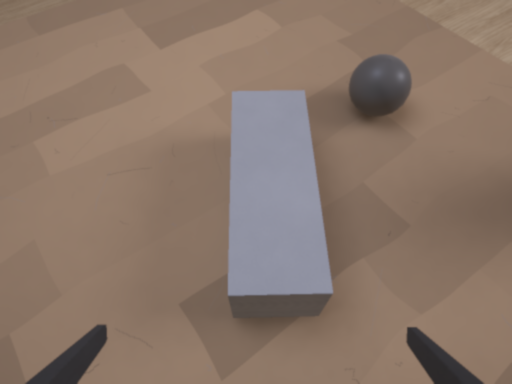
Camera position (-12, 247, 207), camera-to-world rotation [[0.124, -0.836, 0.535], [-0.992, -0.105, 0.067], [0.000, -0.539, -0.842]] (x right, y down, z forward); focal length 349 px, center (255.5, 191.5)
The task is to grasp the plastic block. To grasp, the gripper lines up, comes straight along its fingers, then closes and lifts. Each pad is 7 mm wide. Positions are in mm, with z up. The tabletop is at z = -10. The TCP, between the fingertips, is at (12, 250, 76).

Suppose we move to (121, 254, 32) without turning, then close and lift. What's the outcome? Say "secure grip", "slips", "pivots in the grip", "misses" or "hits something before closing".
secure grip

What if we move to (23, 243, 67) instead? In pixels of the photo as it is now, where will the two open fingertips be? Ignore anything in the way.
(142, 310) and (415, 312)

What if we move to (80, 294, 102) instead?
(36, 128) and (300, 129)

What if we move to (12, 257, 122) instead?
(10, 289) and (447, 292)

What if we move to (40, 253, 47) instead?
(143, 281) and (371, 283)

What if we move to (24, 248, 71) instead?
(128, 303) and (405, 305)

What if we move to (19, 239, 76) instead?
(144, 315) and (436, 318)

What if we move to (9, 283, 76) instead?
(13, 330) and (311, 332)
